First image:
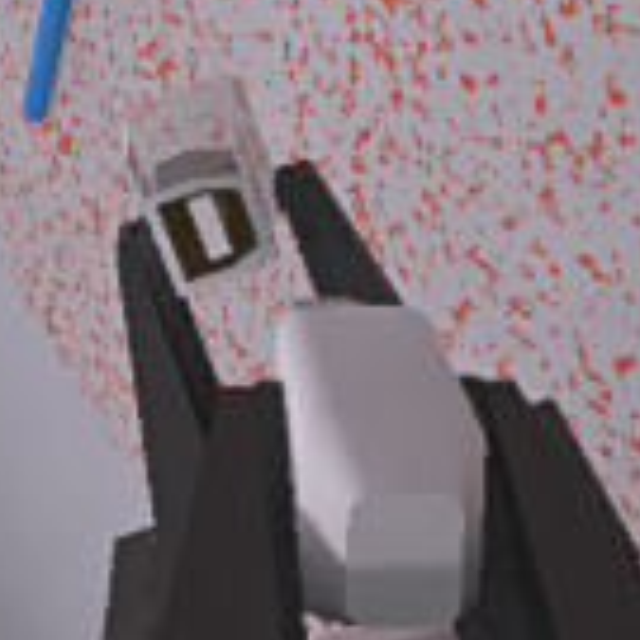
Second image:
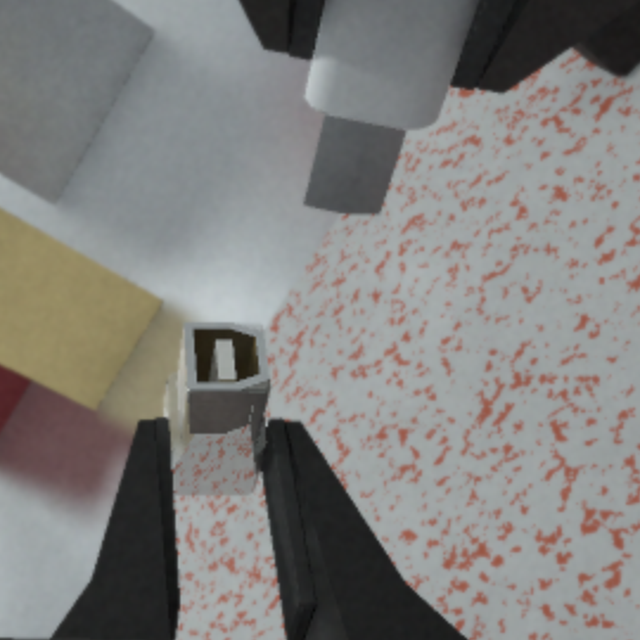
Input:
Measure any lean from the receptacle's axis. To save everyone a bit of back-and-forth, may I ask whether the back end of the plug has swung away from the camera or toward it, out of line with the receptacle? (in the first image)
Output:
Toward

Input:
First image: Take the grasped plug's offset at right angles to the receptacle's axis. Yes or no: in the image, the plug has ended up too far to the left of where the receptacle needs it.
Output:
No

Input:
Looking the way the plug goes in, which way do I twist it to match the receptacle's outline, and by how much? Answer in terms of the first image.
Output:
Counterclockwise, 19°
